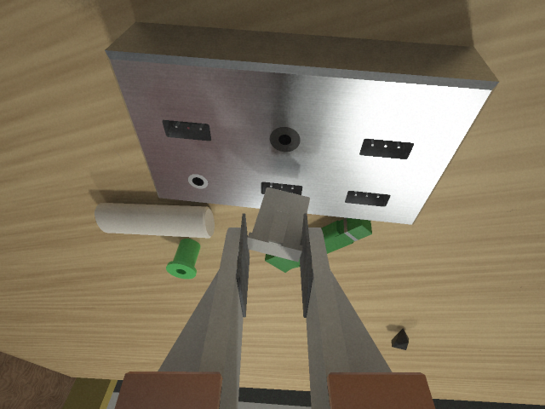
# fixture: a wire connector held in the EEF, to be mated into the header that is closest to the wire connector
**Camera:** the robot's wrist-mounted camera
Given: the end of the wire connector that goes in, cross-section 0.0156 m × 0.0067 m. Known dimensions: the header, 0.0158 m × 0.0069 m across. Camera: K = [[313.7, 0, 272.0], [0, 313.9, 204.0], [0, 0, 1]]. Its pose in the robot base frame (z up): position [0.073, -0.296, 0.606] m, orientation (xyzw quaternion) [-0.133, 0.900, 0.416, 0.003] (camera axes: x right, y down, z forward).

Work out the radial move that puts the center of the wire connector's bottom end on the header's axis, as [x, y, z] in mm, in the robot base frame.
[1.5, 5.8, 0.0]
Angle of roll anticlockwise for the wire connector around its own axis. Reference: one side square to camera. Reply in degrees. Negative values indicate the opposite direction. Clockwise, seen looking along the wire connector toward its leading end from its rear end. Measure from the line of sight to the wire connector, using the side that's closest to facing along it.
2
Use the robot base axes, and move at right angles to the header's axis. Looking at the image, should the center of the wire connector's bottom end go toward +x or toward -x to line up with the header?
+x
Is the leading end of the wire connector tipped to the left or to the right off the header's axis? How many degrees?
right, 6 deg
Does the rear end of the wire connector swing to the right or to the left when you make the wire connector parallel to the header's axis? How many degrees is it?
right, 6 deg
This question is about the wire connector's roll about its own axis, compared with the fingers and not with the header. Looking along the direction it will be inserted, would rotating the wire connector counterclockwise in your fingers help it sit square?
Yes
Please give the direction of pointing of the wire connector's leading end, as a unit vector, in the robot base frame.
[-0.10, -0.08, -0.99]
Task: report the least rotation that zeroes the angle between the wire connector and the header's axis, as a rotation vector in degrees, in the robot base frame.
[4, -6, 0]
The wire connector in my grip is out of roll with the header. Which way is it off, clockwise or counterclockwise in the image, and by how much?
Clockwise, by 5°.
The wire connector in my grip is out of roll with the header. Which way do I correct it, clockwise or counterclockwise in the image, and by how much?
Counterclockwise, by 5°.
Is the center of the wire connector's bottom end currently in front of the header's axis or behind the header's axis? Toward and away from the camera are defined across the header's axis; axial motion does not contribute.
in front
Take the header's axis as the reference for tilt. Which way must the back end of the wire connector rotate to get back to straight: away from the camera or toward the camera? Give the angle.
Toward the camera, 3°
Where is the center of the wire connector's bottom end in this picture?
(287, 197)
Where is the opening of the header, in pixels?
(281, 190)
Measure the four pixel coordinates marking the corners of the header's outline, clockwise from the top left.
(261, 181), (302, 185), (301, 198), (261, 194)
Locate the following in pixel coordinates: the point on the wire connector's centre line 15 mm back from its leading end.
(278, 232)
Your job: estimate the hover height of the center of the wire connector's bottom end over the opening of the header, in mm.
8.4 mm
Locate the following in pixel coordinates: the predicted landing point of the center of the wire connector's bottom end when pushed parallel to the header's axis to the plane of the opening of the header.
(289, 180)
